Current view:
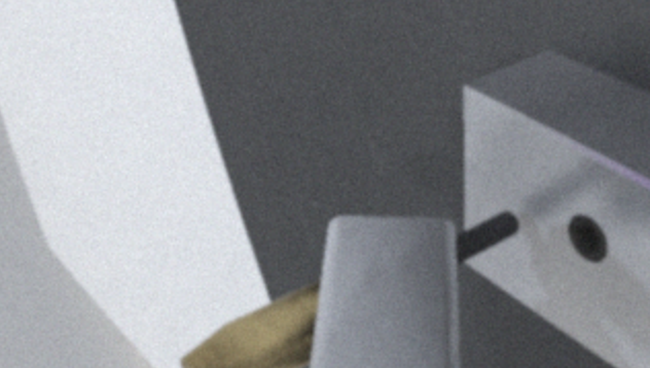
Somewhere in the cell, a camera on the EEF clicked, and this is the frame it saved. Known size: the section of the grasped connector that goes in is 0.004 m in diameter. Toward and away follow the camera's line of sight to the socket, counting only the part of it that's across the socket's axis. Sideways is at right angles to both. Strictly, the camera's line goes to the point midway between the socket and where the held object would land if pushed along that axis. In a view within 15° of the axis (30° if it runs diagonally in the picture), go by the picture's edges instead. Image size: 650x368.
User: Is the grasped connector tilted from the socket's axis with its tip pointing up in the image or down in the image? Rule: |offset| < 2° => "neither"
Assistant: neither
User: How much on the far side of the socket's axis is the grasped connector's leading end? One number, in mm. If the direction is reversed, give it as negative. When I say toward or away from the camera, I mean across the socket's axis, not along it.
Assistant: 10.9
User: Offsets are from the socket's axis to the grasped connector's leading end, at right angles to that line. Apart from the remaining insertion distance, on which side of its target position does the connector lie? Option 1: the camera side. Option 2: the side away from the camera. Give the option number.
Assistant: 2
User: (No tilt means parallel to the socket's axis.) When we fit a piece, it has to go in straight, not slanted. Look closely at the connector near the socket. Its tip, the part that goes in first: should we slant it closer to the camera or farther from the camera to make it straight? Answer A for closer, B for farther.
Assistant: A
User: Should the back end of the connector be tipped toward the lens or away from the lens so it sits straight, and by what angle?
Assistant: Away from the lens, 1.7°
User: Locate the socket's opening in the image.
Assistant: (587, 238)
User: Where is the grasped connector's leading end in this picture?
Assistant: (512, 221)
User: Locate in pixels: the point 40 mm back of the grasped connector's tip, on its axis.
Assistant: (286, 335)
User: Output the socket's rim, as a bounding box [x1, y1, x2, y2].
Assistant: [575, 223, 600, 253]
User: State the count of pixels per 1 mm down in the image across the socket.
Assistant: 7.0
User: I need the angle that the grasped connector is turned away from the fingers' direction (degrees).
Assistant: 50.7°
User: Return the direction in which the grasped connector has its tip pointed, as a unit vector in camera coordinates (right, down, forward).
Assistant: [0.78, -0.31, 0.54]
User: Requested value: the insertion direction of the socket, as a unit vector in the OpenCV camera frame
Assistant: [0.78, -0.35, 0.52]
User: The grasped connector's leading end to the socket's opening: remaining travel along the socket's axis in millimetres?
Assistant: 2.1 mm
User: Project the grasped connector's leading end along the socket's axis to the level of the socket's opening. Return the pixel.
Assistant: (522, 215)
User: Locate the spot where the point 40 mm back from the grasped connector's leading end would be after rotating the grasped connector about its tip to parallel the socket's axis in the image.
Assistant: (287, 344)
